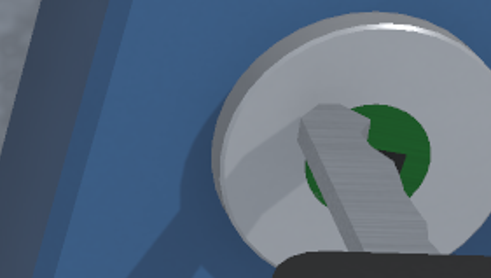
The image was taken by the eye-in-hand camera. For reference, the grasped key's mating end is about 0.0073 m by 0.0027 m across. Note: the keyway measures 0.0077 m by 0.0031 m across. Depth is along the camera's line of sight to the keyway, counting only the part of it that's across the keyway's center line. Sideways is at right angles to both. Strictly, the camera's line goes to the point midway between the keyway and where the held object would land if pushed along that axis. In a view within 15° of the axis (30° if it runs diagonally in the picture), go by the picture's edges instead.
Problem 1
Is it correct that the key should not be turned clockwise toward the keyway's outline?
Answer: No
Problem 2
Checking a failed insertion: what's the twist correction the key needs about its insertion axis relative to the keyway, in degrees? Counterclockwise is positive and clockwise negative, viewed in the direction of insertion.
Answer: -10°
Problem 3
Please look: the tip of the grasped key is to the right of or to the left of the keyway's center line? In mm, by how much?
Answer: 0.4 mm left
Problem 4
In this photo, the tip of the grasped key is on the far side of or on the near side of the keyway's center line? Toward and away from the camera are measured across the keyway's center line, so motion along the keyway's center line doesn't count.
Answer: Near side
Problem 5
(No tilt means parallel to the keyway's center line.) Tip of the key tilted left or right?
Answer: Right
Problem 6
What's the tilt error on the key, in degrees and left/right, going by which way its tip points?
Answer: 6° right
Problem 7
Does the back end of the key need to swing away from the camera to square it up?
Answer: No
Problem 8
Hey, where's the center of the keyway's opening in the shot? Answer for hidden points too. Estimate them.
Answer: (367, 161)
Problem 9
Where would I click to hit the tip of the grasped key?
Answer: (327, 115)
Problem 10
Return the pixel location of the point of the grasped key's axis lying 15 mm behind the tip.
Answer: (367, 193)
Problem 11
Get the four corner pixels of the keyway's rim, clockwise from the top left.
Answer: (337, 142), (406, 154), (397, 179), (328, 167)
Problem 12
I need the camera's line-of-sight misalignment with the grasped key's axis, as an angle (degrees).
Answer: 34
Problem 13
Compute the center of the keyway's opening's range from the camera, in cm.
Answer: 18.6 cm
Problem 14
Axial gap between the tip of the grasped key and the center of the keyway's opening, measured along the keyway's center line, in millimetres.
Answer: 1.5 mm
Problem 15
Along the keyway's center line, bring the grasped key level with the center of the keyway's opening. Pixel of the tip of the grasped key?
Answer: (323, 109)
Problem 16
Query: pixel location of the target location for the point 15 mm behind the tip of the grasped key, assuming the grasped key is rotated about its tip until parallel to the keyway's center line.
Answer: (376, 180)
